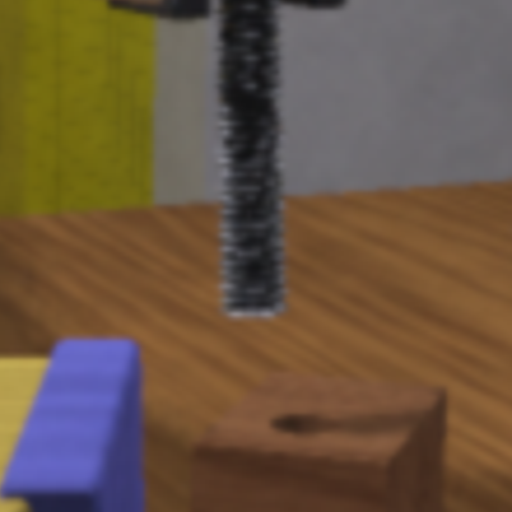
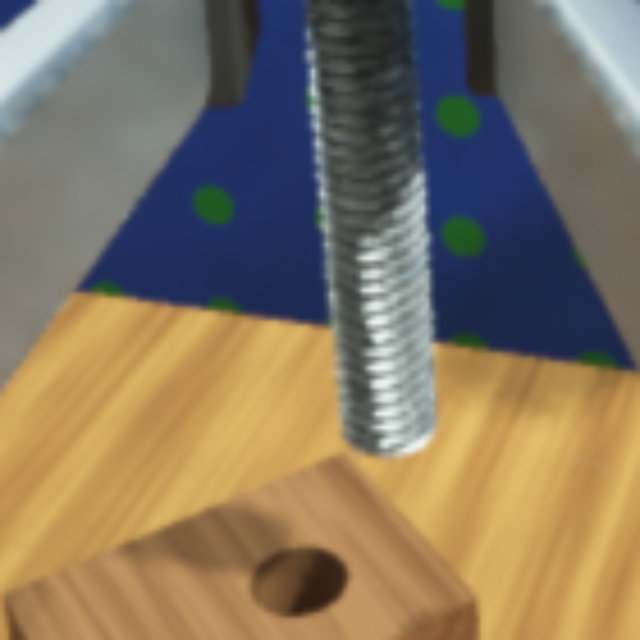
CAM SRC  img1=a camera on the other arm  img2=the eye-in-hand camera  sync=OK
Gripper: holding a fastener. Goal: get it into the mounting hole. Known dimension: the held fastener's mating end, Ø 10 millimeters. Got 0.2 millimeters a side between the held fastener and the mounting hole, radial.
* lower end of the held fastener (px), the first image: x=253, y=312
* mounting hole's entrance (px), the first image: x=304, y=424
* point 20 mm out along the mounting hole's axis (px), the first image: x=306, y=292
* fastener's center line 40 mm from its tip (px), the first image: x=249, y=35
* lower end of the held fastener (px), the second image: x=388, y=428
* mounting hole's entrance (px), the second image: x=299, y=580
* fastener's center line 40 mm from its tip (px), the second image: x=364, y=79
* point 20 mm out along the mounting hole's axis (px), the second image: x=284, y=421
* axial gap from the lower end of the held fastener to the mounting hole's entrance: 18.7 mm
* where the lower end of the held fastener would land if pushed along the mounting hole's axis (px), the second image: x=398, y=576
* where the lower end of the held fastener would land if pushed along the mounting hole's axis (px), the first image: x=251, y=437
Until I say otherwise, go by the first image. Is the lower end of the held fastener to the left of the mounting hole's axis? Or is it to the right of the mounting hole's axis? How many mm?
left, 7.7 mm
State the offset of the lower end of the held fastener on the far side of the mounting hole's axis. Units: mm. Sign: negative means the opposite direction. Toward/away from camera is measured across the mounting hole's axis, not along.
-6.9
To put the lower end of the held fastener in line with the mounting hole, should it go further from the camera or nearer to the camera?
further
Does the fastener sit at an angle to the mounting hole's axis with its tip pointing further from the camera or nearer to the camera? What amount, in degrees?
nearer, 2 degrees
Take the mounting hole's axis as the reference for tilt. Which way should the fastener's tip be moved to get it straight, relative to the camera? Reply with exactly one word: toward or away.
away
